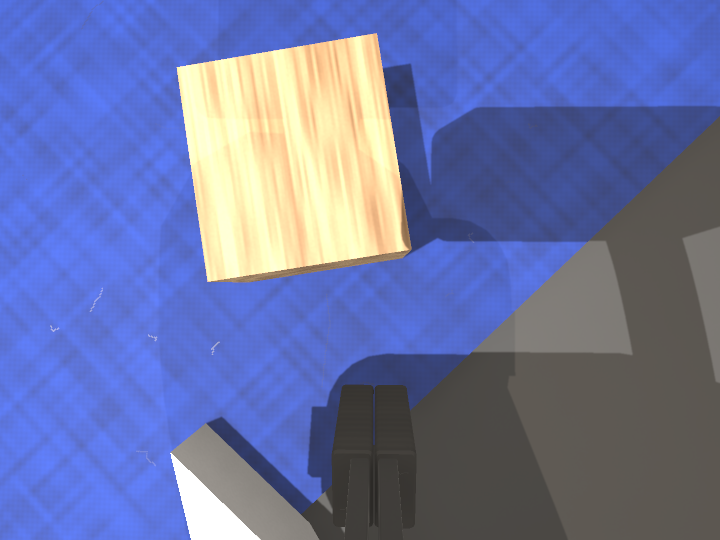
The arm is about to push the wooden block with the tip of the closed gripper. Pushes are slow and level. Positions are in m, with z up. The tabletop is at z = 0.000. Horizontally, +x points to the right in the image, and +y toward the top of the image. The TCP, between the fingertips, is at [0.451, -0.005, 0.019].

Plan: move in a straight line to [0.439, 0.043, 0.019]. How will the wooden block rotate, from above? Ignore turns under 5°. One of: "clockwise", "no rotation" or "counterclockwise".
no rotation
